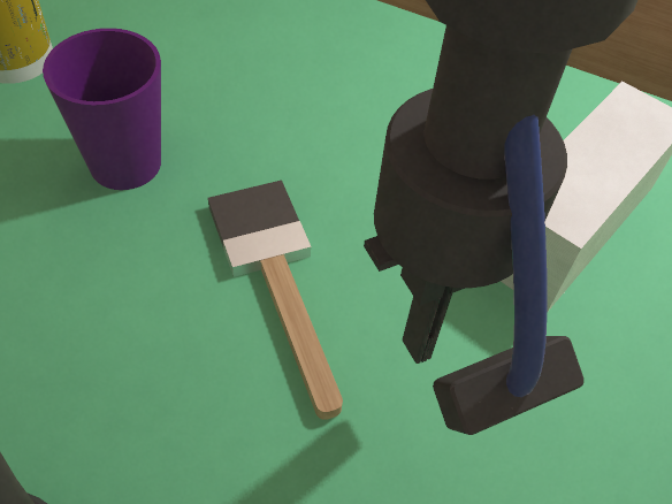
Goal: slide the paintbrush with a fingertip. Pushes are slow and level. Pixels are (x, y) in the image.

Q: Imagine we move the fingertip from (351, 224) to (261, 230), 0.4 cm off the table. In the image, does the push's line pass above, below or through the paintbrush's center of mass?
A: Above it

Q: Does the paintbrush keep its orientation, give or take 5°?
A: No.
